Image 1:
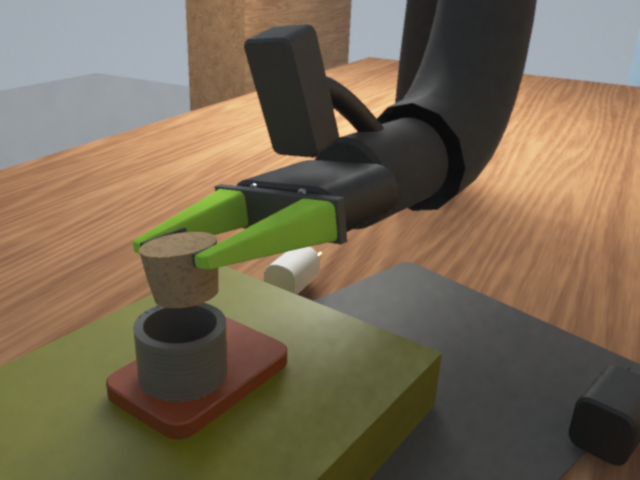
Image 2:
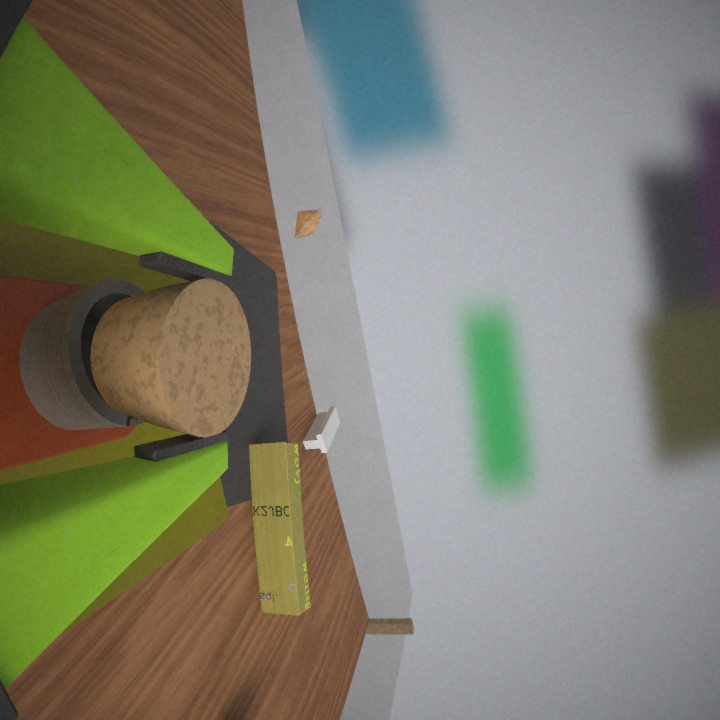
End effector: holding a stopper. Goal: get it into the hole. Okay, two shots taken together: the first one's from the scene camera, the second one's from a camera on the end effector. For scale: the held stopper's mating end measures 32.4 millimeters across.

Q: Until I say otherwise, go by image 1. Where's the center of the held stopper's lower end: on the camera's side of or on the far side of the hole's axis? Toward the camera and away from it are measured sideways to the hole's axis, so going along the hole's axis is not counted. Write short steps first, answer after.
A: Image 1: leading end at (186, 294), hole at (180, 323)
Image 2: leading end at (134, 356), hole at (126, 351)
Let g be the gap along the axis, d the offset away from image 1's camera, and s the offset to the right in image 1
s ≈ 3.6 mm
In image 1 it looks 12.6 mm out along the axis: 0.85 g + 0.52 d = 12.6
In image 2 it looks 1.8 mm out along the axis: 0.69 g - 0.55 d - 0.47 s = 1.8
Solving: g = 10.6 mm, d = 6.9 mm
=> far side
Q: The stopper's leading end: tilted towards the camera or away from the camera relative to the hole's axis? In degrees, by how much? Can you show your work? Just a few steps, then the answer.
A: If it were straight, the stopper would be seen about 61° from end-on
It's seen about 69° from end-on
Its tail end leans 69 - 61 = 8° away from the camera, so its leading end points towards the camera
=> towards, 8°
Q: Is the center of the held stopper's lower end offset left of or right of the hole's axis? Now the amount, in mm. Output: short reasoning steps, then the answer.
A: Leading end at (186, 294), hole at (180, 323)
Gap along the axis ≈ 10.6 mm
Pushed straight in, it lands at (187, 314)
Its miss has a component of 8.0 px right
Scale that way ≈ 2.23 px/mm
Offset = 8.0 / 2.23 = 3.6 mm
=> right, 3.6 mm
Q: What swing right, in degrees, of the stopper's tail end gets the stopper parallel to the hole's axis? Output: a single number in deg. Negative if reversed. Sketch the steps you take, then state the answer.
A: Leading end at (186, 294)
20 mm back along its center line: (179, 253)
If it were straight, that would be at (184, 255)
The difference has a component of 4.7 px left
At about 2.29 px/mm, that's 4.7 / 2.29 = 2.1 mm
Its tail end leans asin(2.1 / 20) = 6° that way, so its leading end points right
=> 6
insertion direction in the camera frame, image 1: [-0.04, 0.91, 0.41]
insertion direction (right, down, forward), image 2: [-0.96, 0.15, 0.24]
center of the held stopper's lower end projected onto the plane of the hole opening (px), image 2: (108, 362)
